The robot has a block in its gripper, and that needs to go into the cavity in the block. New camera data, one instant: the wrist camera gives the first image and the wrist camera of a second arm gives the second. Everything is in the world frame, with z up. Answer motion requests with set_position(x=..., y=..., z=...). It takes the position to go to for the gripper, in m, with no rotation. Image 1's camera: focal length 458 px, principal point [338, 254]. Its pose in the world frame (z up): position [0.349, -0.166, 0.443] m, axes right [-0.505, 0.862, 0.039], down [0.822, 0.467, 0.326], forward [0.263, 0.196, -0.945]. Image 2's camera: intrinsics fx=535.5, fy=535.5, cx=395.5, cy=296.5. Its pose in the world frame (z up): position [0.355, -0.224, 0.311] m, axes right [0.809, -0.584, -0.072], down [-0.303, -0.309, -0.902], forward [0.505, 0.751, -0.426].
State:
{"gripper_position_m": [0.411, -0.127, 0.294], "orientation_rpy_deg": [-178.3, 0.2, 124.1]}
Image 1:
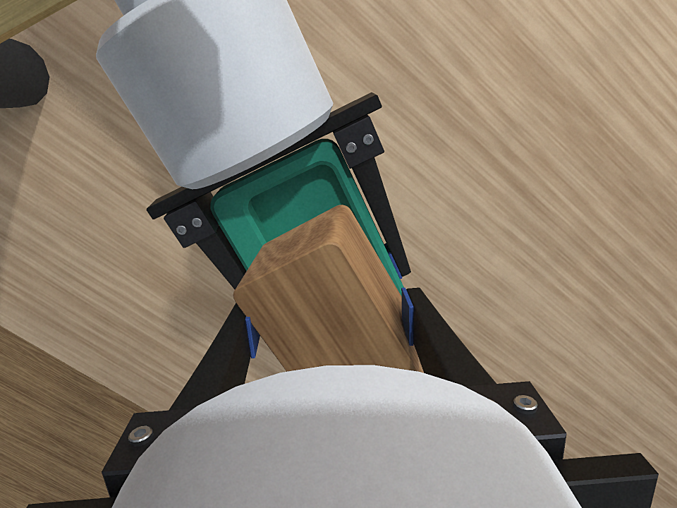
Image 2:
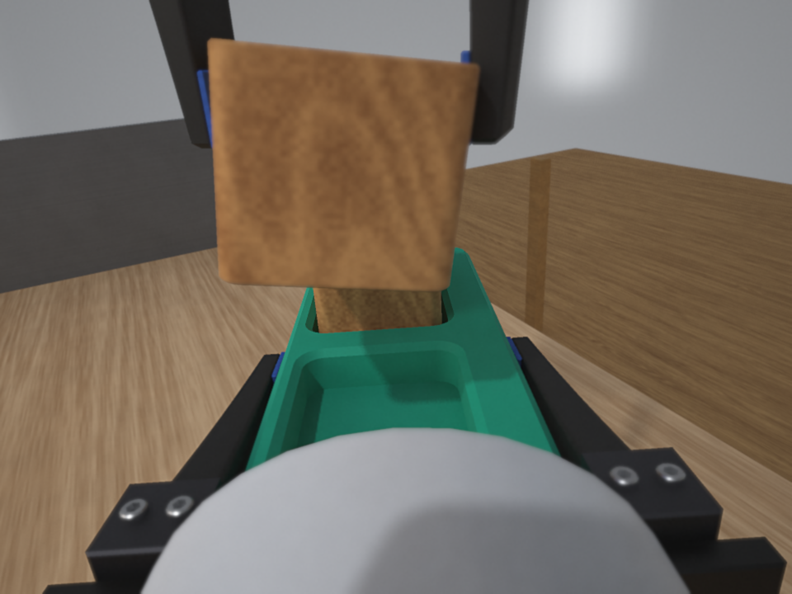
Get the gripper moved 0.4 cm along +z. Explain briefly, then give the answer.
Now at [0.411, -0.127, 0.294]
Move by [0.000, 0.000, 0.004]
x: 0.411 + 0.000 = 0.411
y: -0.127 + 0.000 = -0.127
z: 0.294 + 0.004 = 0.298
Answer: set_position(x=0.411, y=-0.127, z=0.298)
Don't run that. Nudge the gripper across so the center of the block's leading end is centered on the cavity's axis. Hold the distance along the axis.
set_position(x=0.411, y=-0.138, z=0.294)
